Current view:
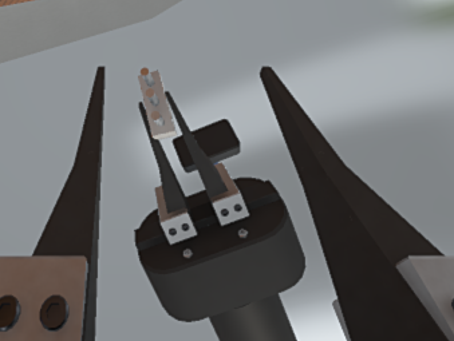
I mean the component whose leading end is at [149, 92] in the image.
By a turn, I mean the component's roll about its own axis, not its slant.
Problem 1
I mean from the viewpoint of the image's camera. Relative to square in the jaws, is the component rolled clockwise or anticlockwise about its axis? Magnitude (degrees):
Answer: clockwise, 7.6°

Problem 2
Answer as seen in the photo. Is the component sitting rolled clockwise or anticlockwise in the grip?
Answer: clockwise

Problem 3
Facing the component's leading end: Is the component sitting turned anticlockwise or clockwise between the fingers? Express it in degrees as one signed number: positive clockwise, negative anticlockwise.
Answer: 7.6
